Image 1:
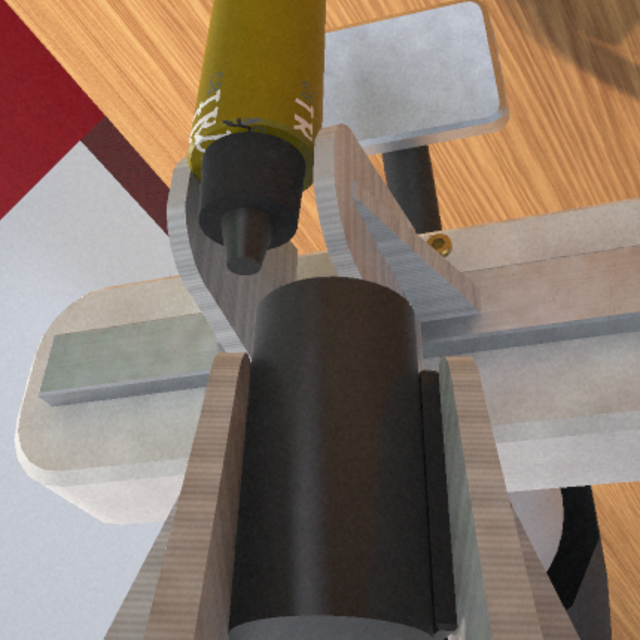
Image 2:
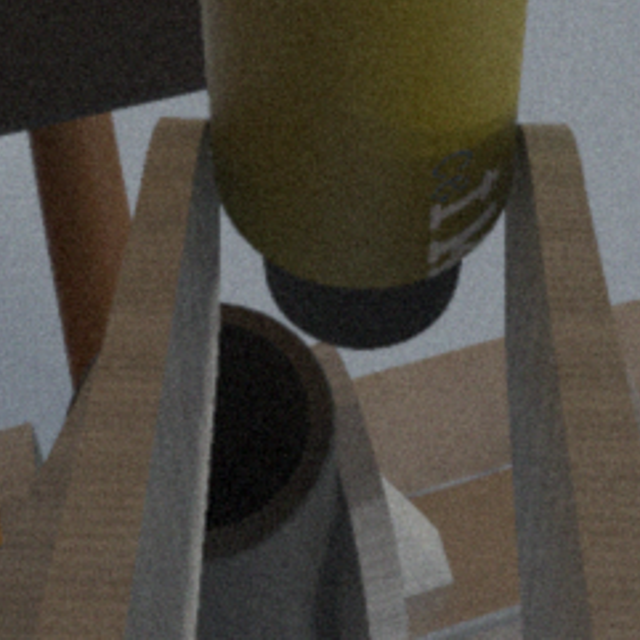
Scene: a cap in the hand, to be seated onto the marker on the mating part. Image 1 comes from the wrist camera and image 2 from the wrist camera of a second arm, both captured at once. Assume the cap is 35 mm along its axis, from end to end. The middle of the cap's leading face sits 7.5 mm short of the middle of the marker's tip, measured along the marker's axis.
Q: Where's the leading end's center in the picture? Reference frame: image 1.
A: (335, 317)

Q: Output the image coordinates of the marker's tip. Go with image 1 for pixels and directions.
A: (243, 266)

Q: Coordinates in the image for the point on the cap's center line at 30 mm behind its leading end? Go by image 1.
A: (331, 586)

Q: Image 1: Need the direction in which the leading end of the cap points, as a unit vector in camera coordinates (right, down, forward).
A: [0.03, -0.73, 0.68]

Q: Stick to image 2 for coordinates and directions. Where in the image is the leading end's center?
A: (200, 420)

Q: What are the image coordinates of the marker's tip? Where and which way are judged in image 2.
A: (361, 320)

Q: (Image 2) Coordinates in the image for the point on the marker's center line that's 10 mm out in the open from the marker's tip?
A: (360, 401)

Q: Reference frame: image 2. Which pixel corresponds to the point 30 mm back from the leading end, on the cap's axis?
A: (219, 625)

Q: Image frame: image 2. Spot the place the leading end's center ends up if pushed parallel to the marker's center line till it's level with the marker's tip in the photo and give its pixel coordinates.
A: (194, 358)

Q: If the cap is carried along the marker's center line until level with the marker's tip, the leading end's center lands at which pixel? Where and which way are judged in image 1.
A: (335, 265)

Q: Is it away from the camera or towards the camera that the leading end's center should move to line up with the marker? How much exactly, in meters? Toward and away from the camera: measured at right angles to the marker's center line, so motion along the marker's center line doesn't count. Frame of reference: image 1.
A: Away, 0.001 m

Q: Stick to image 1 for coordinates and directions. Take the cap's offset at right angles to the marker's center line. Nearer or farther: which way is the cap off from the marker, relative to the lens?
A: Nearer

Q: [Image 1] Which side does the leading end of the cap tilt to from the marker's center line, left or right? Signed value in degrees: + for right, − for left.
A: 0
